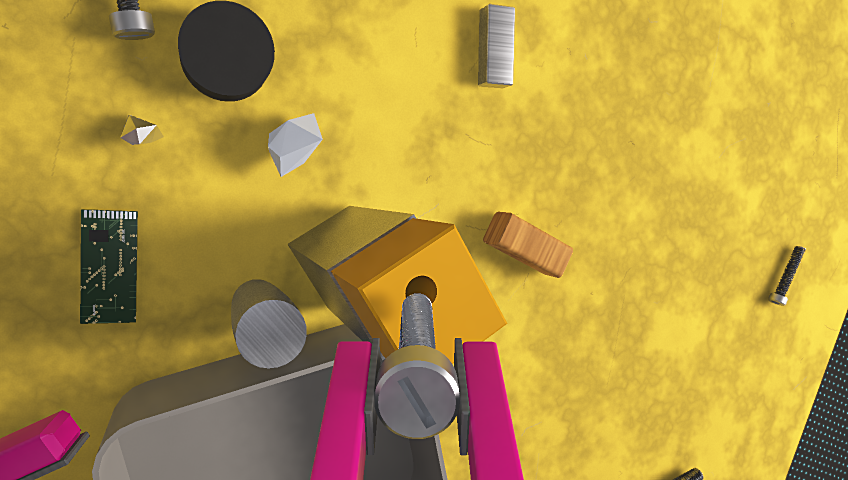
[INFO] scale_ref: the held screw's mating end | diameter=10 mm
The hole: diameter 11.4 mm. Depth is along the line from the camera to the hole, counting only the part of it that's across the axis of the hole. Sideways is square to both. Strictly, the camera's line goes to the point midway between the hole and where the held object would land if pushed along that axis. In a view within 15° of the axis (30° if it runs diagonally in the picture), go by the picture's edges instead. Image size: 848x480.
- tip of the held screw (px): [417, 307]
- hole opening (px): [421, 292]
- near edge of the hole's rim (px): [407, 285]
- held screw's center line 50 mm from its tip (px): [417, 377]
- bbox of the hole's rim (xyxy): [405, 275, 436, 309]
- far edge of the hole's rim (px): [435, 299]
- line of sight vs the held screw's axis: 20 degrees
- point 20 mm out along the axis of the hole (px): [445, 303]
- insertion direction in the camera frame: [-0.35, -0.09, 0.93]
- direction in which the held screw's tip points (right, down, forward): [0.00, -0.23, 0.97]
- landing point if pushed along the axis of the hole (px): [410, 303]
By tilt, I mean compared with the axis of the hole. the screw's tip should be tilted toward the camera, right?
yes
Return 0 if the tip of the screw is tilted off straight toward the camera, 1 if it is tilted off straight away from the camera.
1
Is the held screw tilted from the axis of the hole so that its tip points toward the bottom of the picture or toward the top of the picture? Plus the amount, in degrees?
up, 17 degrees
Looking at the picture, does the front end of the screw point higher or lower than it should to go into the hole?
higher
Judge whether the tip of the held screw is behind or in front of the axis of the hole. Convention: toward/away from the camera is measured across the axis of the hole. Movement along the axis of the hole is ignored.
in front
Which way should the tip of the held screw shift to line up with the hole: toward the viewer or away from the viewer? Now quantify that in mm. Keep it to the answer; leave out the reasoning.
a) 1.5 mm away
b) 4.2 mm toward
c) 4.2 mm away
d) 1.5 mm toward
a
